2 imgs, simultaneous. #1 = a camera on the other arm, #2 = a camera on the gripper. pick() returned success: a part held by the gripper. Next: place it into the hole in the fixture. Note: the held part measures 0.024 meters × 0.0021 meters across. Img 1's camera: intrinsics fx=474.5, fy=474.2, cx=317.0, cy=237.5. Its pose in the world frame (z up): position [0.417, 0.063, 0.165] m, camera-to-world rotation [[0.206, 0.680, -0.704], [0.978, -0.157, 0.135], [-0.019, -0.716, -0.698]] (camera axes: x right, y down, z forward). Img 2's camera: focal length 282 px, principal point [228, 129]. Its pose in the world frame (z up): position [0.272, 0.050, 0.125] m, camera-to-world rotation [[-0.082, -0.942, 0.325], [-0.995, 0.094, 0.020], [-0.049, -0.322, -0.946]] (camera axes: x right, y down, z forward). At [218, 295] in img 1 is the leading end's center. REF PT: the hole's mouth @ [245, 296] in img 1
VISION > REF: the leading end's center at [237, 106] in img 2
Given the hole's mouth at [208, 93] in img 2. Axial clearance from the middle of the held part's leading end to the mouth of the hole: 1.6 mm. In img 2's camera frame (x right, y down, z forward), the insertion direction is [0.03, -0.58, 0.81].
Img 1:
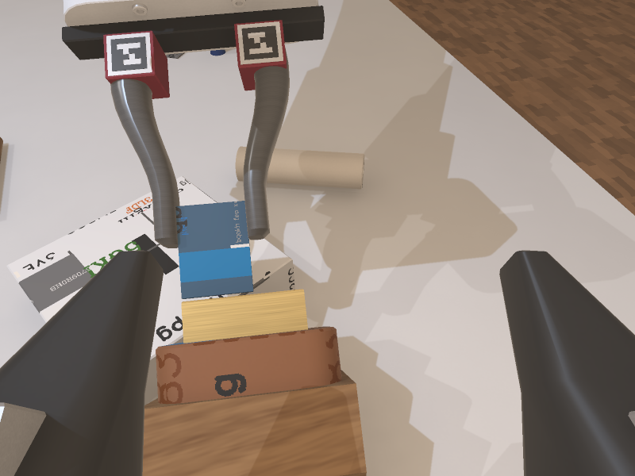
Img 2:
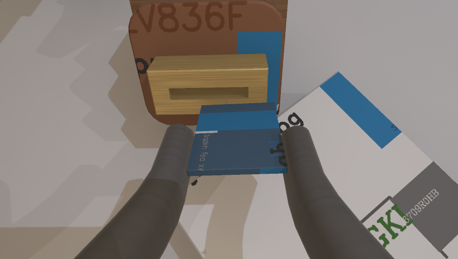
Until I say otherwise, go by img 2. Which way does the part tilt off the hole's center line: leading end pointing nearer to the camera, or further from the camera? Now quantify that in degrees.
1° further
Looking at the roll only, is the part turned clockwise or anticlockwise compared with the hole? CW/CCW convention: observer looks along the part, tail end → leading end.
anticlockwise
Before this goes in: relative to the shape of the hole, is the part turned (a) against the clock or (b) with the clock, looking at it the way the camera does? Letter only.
a
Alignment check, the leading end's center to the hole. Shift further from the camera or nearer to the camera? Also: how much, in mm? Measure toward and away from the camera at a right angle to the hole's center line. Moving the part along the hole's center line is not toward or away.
3 mm nearer
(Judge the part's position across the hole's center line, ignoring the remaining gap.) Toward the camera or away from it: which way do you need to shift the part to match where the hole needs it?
Toward
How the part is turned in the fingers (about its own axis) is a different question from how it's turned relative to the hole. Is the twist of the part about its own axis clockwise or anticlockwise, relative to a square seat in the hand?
anticlockwise
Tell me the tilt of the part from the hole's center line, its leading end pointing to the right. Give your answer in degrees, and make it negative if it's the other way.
0
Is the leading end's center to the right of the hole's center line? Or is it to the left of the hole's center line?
right
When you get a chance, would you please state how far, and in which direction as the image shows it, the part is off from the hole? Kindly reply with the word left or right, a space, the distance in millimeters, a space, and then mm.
right 10 mm
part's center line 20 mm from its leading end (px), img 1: [213, 237]
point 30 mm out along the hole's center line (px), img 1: [238, 209]
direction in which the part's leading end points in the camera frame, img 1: [0.11, 0.98, -0.15]
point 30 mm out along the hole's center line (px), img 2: [197, 151]
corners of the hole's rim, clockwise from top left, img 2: [168, 88], [248, 86], [248, 98], [170, 99]
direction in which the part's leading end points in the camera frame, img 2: [0.03, -0.56, 0.83]
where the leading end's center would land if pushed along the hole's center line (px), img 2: [237, 103]
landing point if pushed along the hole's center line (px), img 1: [218, 300]
